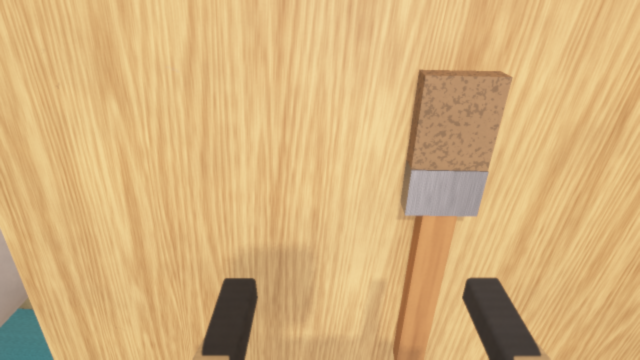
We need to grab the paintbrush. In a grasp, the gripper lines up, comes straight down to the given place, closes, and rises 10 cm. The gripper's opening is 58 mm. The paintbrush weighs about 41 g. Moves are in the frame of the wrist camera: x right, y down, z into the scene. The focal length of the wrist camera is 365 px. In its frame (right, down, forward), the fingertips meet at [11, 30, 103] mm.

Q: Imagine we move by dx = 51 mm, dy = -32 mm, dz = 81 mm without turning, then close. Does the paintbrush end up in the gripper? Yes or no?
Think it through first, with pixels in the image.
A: Open fingertips: [385, 177] and [500, 177]
Their height above the table: 8 mm
Way in: clear.
The fingers overlap it by 5 mm from their tips.
Width at the pads: 36 mm
Once gripped, the pads press on it head-on.
Weight: about 41 g
Center of mass: [433, 227], 32 mm horizontally from the middle of where it's gripped
The pads can hold that.
Answer: Yes
